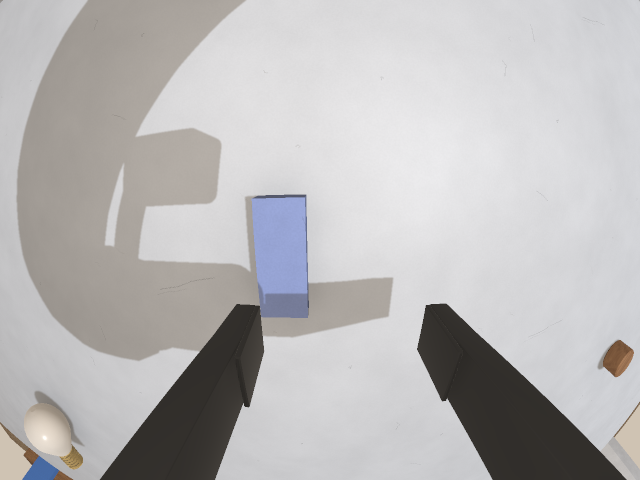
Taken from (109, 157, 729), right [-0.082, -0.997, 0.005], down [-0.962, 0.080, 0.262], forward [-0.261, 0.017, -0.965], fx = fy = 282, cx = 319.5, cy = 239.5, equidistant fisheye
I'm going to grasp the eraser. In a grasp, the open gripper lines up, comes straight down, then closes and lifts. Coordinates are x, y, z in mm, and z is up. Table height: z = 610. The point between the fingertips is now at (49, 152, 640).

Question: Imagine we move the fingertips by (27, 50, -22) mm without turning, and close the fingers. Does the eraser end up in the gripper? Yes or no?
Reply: No

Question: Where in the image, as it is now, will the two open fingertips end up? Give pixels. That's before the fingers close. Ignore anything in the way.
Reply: (160, 252) and (288, 255)

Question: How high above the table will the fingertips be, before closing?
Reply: 8 mm

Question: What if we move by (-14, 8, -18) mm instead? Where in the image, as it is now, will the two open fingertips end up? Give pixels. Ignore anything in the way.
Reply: (258, 334) and (391, 335)

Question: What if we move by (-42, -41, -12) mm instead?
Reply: (367, 381) and (477, 368)

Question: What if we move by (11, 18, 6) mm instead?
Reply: (206, 314) and (379, 319)

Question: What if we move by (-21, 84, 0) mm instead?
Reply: (115, 359) and (222, 379)

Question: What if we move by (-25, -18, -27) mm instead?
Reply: (316, 338) and (433, 334)

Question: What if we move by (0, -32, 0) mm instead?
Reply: (347, 324) and (489, 315)

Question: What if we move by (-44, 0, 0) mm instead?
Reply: (280, 406) and (411, 402)
